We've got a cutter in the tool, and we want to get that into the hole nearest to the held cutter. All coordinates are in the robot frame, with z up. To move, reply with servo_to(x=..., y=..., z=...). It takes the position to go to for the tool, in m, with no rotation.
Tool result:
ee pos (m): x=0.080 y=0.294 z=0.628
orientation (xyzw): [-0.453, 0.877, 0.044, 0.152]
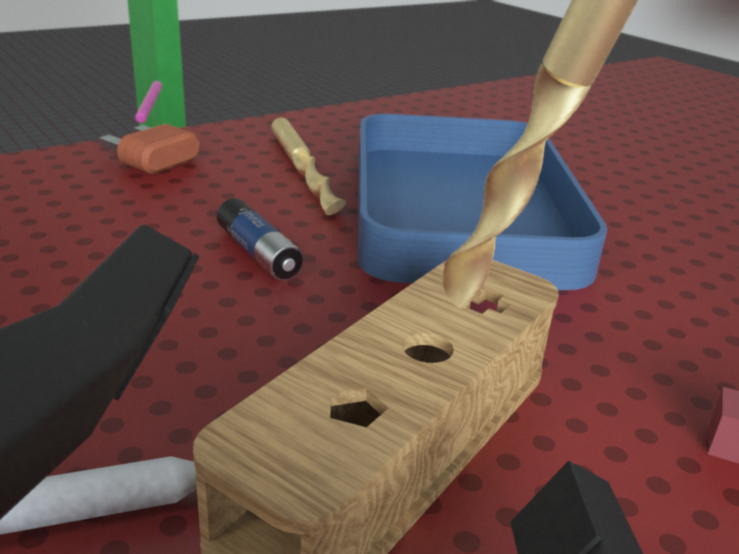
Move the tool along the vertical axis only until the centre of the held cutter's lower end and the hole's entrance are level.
servo_to(x=0.080, y=0.294, z=0.612)
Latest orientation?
[-0.453, 0.877, 0.044, 0.152]
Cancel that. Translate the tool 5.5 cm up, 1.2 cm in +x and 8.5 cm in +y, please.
servo_to(x=0.092, y=0.379, z=0.683)
